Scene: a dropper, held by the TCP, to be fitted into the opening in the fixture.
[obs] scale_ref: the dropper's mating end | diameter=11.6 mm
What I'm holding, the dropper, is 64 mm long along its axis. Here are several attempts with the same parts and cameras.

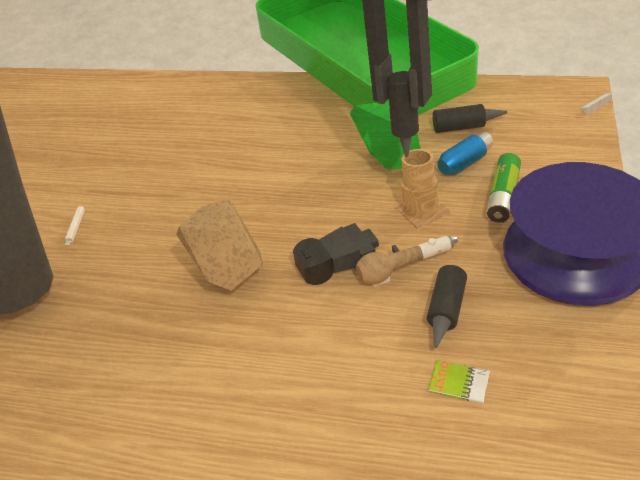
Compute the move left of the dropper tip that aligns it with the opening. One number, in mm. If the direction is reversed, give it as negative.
-7.8

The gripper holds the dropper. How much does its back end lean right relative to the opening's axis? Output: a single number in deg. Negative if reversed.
0.8
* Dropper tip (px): [406, 156]

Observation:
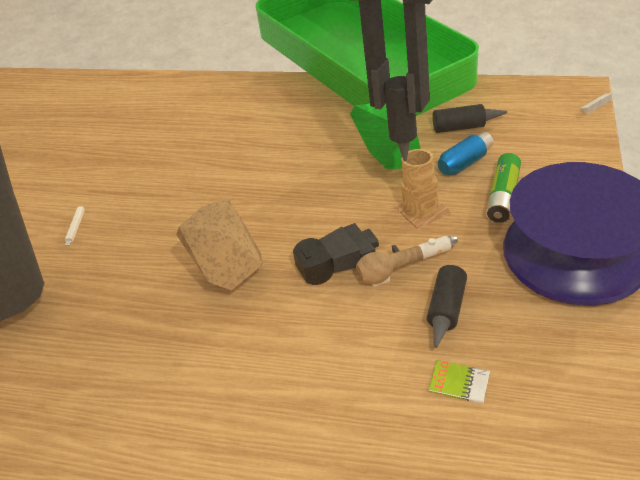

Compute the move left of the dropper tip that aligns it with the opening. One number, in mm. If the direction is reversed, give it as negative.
-9.1

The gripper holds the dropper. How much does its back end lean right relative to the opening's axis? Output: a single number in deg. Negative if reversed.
-0.1
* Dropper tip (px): [405, 160]

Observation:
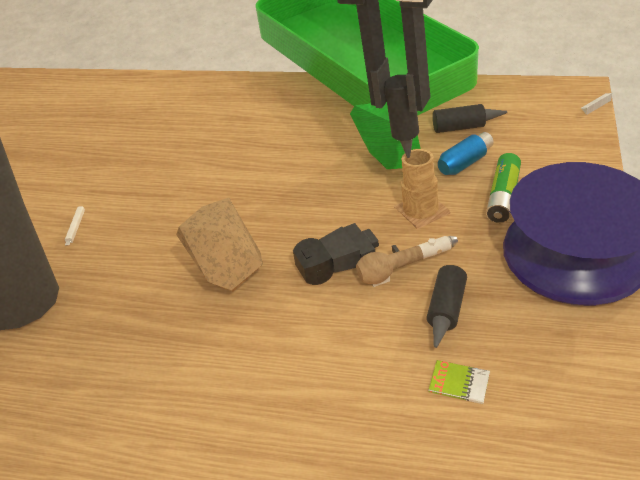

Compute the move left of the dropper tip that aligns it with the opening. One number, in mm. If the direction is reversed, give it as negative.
-6.5

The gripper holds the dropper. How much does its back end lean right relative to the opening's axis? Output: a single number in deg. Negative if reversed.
-2.3
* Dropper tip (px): [408, 157]

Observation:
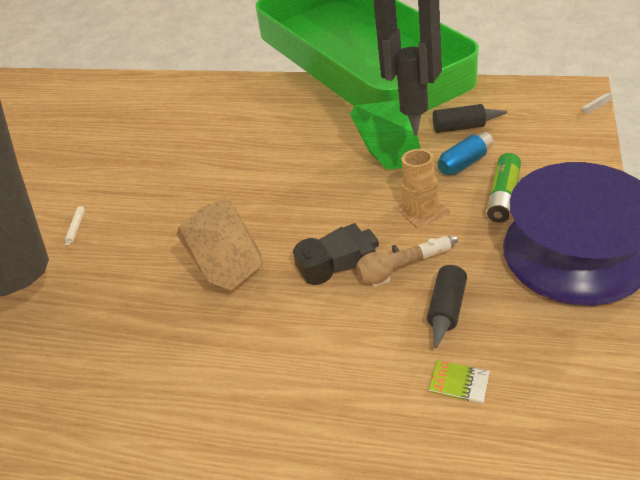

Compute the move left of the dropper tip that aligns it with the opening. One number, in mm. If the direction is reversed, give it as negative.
0.0

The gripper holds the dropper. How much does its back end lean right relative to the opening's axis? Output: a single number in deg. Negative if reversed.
0.0
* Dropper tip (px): [415, 134]

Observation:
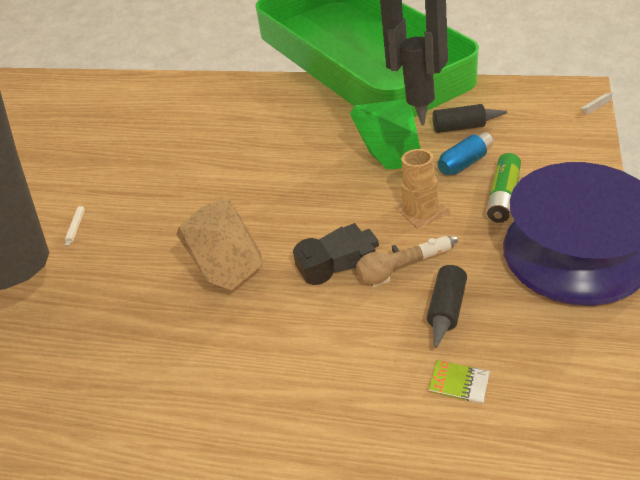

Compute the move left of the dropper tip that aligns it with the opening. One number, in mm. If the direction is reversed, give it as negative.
5.4

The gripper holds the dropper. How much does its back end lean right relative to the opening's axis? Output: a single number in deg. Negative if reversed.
-1.4
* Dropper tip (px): [422, 124]

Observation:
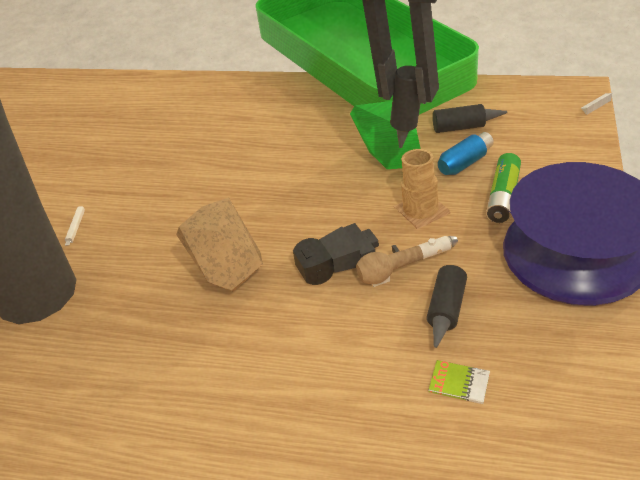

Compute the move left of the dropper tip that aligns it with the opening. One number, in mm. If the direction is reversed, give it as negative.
-11.8

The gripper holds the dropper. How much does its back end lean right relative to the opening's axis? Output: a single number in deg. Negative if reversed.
9.8
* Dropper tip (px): [400, 147]

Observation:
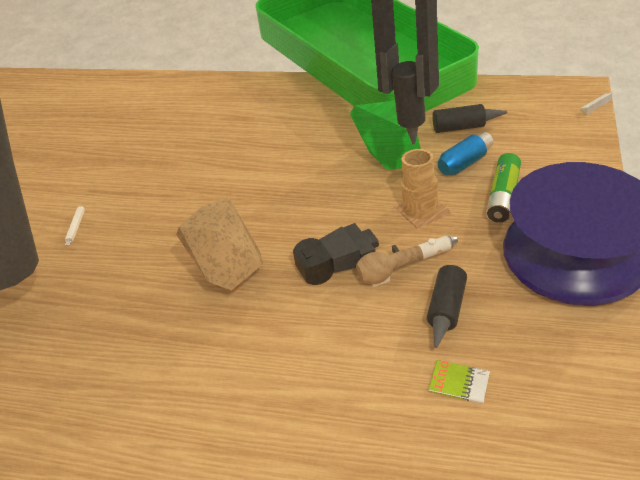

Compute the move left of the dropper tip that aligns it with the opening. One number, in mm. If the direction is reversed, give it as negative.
-2.0

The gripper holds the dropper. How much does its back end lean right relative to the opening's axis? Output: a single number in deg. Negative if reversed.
-1.1
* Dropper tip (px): [413, 143]

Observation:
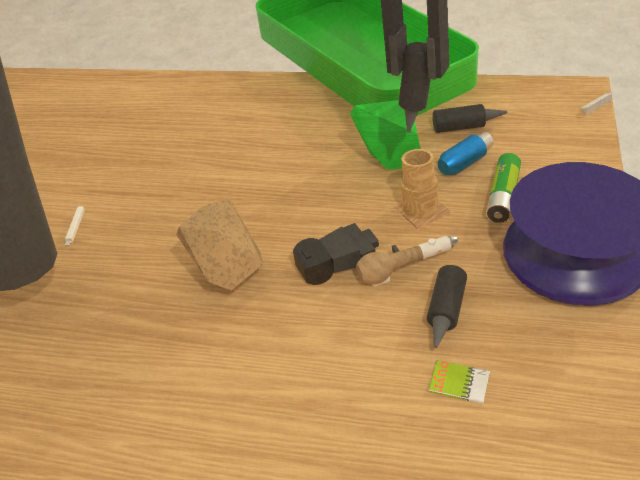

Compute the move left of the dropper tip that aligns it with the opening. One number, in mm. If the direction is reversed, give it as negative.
-5.1

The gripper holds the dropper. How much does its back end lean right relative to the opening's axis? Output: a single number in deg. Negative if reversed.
11.0
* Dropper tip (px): [408, 131]
